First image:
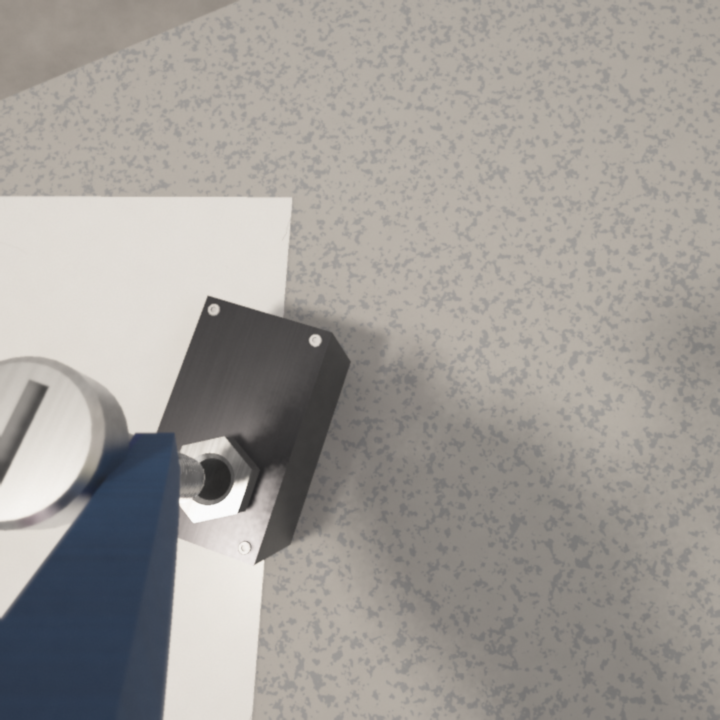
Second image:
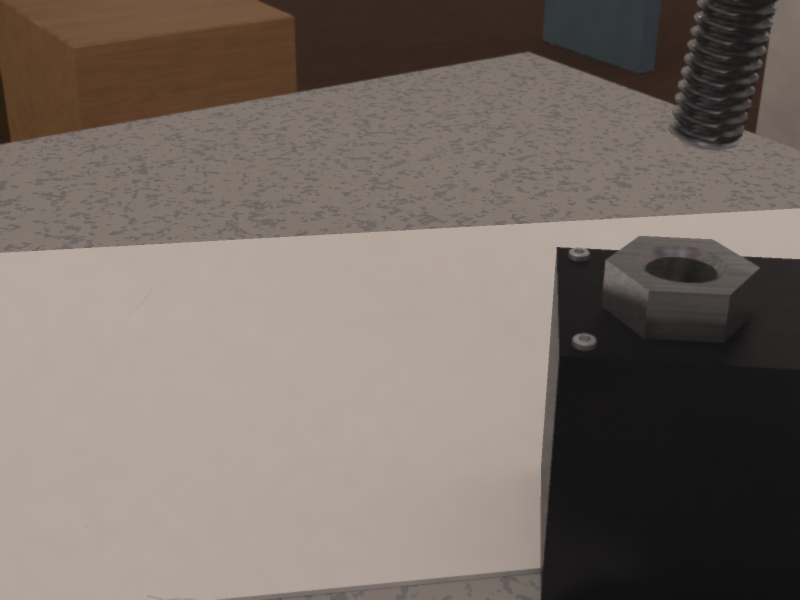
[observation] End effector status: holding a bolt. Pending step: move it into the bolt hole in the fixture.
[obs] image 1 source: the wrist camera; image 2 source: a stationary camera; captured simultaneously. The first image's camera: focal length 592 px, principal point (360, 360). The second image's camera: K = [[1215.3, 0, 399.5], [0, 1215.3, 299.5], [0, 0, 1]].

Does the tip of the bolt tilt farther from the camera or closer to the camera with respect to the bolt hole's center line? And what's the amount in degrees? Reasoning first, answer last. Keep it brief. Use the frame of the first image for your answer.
Tip at (182, 479)
50 mm back along its center line: (125, 465)
If it were straight, that would be at (104, 481)
The difference has a component of 19.4 px closer to the camera
At about 3.76 px/mm, that's 19.4 / 3.76 = 5.2 mm
Its back end leans asin(5.2 / 50) = 6° that way, so its tip points farther from the camera
Final answer: Farther, 6 degrees
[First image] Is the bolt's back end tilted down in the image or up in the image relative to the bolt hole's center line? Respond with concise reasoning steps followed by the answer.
Tip at (182, 479)
50 mm back along its center line: (125, 465)
If it were straight, that would be at (104, 481)
The difference has a component of 15.4 px up in the image
At about 4.01 px/mm, that's 15.4 / 4.01 = 3.8 mm
Its back end leans asin(3.8 / 50) = 4° that way, so its tip points down in the image
Final answer: Up
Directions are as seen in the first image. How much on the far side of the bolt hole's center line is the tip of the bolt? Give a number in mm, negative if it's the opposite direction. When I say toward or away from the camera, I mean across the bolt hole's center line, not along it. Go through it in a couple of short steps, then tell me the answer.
The first image: tip at (182, 479), bolt hole at (209, 479)
The second image: tip at (703, 136), bolt hole at (682, 263)
Let g be the gap along the axis, d the offset away from the first image's camera, and s the offset downward in the first image
s ≈ -0.3 mm
In the first image it looks 8.7 mm out along the axis: 0.34 g + 0.94 d = 8.7
In the second image it looks 27.5 mm out along the axis: 0.91 g + 0.36 d - 0.2 s = 27.5
Solving: g = 30.9 mm, d = -1.9 mm
Final answer: -1.9
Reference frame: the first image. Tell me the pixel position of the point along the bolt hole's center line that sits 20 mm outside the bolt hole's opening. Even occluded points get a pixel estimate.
(189, 479)
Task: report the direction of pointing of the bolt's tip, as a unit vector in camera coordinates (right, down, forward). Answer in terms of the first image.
[0.00, 0.26, 0.96]
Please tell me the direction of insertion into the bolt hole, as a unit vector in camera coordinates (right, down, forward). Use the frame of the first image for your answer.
[0.10, 0.18, 0.98]
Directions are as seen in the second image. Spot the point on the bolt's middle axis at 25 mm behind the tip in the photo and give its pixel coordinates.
(732, 23)
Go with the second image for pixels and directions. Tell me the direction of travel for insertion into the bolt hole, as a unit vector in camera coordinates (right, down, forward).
[-0.01, 0.89, 0.45]
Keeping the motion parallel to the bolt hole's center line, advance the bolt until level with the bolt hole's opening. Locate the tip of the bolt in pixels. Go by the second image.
(687, 266)
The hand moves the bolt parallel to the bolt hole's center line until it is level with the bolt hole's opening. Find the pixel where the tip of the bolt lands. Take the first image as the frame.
(213, 478)
